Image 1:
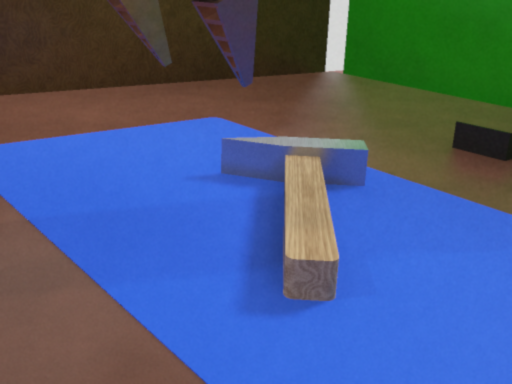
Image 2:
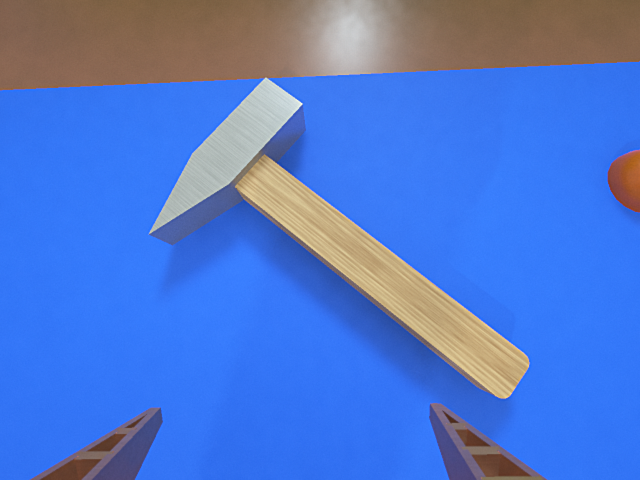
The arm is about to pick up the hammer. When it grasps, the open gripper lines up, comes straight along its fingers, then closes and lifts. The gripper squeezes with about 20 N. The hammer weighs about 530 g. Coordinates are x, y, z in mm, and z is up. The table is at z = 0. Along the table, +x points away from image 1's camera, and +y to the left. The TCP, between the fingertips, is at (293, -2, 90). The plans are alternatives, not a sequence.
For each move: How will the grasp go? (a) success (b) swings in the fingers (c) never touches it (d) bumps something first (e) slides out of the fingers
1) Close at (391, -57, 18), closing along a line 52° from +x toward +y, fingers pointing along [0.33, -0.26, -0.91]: e
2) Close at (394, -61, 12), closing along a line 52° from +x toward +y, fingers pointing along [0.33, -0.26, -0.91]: e
